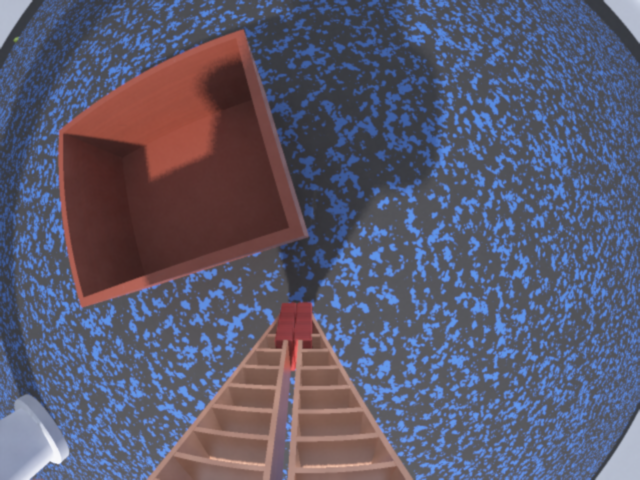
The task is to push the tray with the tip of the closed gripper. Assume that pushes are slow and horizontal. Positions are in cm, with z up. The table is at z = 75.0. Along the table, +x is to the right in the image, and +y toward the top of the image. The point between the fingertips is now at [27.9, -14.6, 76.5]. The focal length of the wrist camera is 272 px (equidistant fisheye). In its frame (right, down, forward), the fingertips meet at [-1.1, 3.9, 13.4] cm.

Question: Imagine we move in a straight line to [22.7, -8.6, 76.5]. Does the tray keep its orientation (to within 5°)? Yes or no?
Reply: Yes
